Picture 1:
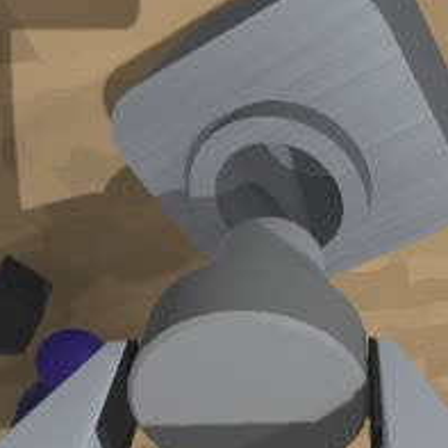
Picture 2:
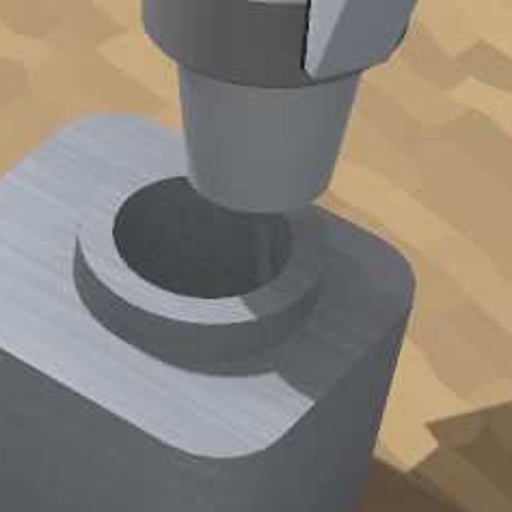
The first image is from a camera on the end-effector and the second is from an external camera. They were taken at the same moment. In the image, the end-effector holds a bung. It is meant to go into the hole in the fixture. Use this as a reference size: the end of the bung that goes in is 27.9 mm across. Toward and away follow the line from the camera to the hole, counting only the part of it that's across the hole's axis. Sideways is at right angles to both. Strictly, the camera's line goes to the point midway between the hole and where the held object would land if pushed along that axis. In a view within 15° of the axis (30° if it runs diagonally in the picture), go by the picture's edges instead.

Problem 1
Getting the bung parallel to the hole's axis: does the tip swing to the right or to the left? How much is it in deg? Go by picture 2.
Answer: 4° left

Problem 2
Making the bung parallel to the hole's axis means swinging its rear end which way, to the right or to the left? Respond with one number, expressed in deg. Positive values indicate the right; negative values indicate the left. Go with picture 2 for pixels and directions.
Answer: 4

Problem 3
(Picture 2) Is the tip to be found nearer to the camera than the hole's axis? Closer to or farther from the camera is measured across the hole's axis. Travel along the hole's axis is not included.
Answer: no

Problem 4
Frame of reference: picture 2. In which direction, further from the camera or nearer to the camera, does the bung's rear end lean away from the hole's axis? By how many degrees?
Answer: 7° further
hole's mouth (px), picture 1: (279, 203)
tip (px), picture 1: (271, 262)
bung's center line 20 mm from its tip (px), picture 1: (263, 320)
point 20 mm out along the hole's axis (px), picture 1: (258, 253)
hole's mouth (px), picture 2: (202, 235)
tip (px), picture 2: (258, 171)
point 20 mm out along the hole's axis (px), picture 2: (219, 140)
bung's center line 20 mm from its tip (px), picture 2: (269, 61)
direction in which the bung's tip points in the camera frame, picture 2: [0.06, 0.72, 0.69]
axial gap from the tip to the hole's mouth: 0.011 m
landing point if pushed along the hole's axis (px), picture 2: (248, 224)
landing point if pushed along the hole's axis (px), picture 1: (281, 234)
